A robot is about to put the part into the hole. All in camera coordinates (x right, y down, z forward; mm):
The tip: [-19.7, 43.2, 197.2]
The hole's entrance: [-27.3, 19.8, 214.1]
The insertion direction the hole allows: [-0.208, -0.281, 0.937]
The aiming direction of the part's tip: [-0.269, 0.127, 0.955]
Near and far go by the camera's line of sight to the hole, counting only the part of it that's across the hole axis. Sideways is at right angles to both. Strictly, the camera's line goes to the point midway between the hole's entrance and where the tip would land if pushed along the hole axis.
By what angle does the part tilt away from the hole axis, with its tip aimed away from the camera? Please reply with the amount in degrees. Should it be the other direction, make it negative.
+22

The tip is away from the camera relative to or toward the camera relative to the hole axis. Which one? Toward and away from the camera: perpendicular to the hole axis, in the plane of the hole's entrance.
away

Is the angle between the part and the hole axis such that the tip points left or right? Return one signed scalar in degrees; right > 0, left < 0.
-9
